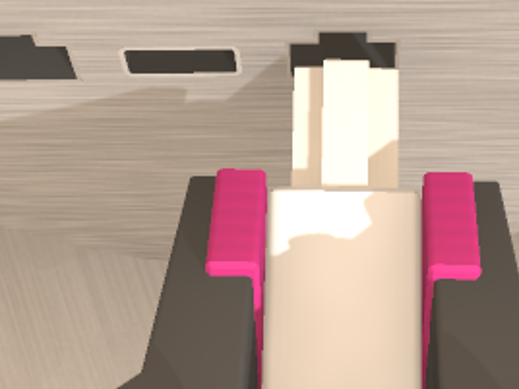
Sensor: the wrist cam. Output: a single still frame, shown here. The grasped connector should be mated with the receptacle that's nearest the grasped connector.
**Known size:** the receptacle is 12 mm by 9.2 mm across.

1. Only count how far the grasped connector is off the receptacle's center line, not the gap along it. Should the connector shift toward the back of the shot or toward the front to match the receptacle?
Toward the front
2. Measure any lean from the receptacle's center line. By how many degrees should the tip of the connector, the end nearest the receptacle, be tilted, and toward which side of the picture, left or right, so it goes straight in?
2.0° to the left
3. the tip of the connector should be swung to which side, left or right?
left
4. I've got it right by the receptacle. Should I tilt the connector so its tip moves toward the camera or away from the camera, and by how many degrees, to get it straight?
Tip away from the camera, 9.7°
